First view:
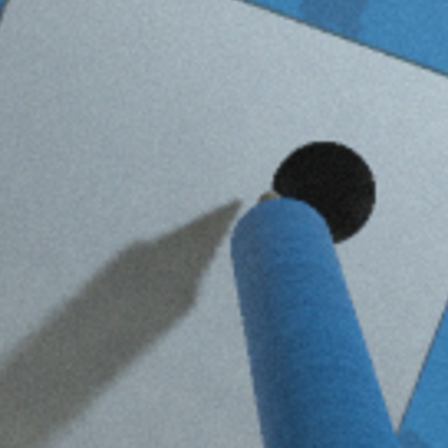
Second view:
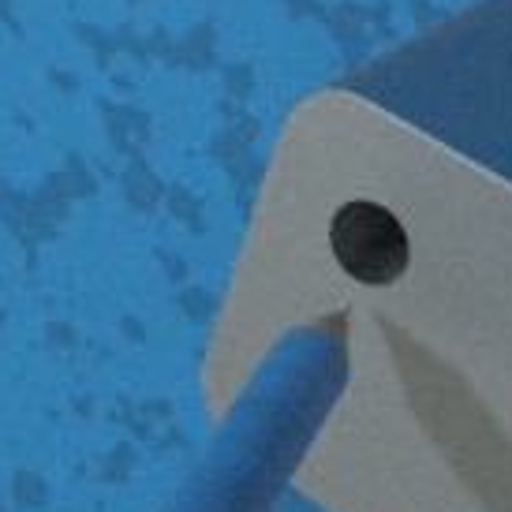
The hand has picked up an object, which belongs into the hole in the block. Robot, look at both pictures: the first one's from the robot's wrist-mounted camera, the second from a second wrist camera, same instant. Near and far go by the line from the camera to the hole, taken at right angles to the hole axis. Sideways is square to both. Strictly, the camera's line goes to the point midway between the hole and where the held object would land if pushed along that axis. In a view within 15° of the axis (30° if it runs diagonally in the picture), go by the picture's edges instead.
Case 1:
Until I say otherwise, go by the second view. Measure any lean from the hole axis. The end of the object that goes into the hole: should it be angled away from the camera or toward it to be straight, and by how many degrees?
Toward the camera, 10°

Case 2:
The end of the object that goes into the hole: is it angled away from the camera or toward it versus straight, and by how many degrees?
Away from the camera, 10°

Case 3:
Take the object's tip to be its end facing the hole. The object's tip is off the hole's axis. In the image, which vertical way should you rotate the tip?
Down

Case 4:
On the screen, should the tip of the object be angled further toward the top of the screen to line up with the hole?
No

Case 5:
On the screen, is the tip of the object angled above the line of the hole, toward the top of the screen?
Yes

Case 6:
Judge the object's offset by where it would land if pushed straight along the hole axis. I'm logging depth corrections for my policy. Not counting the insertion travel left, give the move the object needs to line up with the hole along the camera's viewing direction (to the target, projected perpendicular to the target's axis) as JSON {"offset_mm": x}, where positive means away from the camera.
{"offset_mm": -3.5}

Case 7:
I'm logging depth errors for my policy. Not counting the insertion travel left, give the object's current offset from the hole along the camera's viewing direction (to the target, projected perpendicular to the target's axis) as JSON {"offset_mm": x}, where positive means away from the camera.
{"offset_mm": 3.5}

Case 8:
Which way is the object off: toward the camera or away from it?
Away from the camera, 3.5 mm.

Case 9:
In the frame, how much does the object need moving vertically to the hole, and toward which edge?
3.6 mm, toward the top edge
